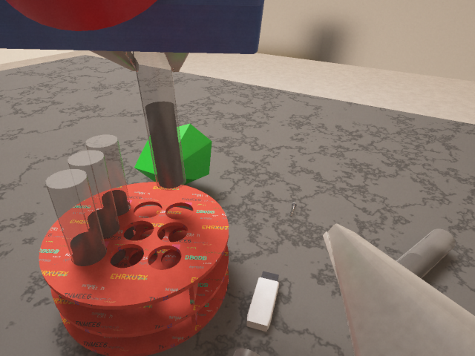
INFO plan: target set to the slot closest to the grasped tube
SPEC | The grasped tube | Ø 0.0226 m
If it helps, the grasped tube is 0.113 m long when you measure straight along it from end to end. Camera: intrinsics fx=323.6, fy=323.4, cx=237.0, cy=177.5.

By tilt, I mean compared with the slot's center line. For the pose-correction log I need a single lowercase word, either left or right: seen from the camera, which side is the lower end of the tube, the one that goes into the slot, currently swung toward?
right

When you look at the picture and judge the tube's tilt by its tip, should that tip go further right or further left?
The tip should go further left.

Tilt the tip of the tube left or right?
Left

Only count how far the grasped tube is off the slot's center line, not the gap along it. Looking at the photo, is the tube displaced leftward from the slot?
Yes

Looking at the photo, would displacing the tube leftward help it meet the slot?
No
